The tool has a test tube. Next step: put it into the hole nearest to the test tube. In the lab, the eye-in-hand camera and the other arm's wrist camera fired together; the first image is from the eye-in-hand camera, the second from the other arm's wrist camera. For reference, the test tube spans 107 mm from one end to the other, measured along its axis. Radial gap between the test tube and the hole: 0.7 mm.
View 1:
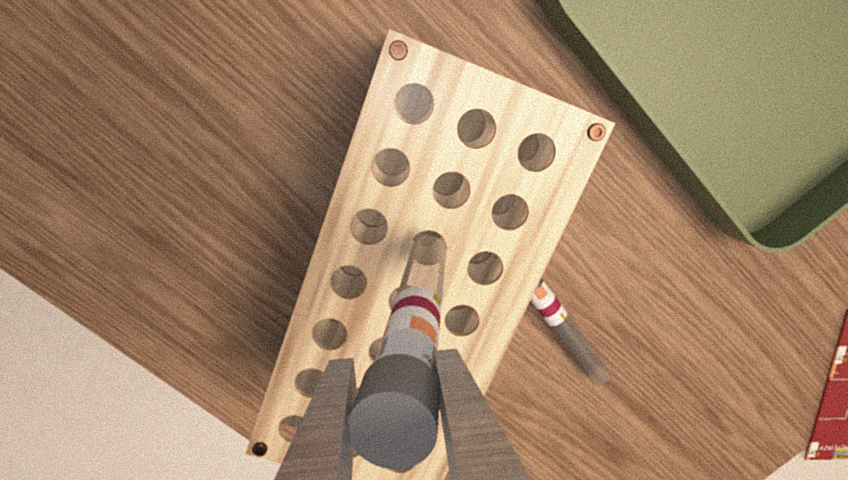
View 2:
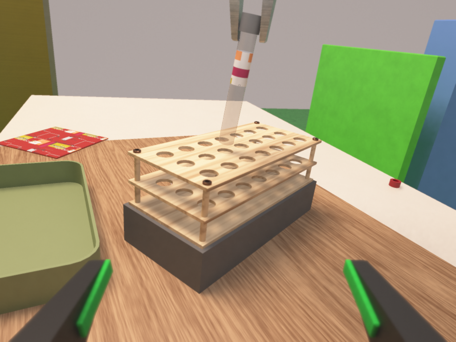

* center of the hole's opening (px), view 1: [428, 248]
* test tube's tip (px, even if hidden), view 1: [428, 252]
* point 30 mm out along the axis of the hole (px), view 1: [432, 274]
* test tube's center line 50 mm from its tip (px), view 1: [418, 304]
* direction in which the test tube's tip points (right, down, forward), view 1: [0.07, -0.28, 0.96]
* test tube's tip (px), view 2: [225, 142]
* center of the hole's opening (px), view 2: [225, 151]
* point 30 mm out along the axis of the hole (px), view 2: [228, 119]
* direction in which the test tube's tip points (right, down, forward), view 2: [-0.20, 0.89, 0.42]
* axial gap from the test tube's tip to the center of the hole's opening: 8.3 mm
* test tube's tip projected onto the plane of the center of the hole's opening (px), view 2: [225, 151]
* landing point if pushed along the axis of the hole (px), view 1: [427, 245]
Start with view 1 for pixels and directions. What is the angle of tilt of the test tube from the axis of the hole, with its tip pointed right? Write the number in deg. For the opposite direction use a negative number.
5.9
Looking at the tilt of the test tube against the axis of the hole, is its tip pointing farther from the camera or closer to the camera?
farther
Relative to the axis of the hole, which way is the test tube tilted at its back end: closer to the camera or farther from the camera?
closer
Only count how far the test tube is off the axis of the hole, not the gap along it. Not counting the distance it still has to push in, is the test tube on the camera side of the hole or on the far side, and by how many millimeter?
On the camera side, 1.0 mm.
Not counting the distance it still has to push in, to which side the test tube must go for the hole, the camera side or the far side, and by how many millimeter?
To the far side, 1.0 mm.
